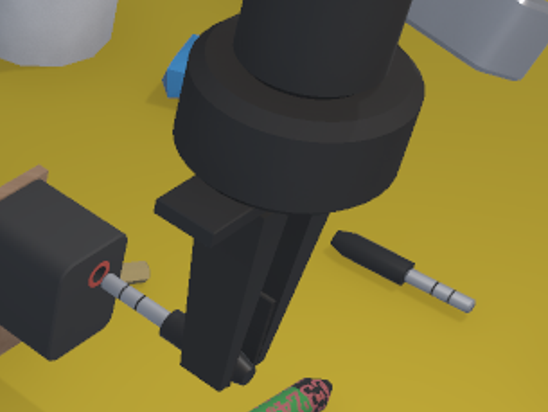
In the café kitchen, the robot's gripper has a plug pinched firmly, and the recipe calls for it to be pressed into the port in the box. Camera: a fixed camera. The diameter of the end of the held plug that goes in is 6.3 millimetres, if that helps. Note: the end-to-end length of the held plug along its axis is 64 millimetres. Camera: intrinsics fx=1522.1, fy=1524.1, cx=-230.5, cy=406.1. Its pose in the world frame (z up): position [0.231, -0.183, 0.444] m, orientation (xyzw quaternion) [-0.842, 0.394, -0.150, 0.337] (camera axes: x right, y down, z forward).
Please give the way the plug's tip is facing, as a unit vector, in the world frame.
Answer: [0.18, 0.98, 0.00]

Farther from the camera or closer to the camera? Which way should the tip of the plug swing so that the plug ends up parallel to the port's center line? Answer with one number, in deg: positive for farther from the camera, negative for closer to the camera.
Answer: 0

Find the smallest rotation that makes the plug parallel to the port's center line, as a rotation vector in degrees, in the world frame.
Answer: [0, 0, 0]
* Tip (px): (105, 279)
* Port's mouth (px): (99, 274)
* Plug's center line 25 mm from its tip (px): (158, 315)
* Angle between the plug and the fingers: 90°
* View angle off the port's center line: 64°
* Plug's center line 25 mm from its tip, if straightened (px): (158, 315)
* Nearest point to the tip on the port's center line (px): (105, 278)
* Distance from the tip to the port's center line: 0.3 mm
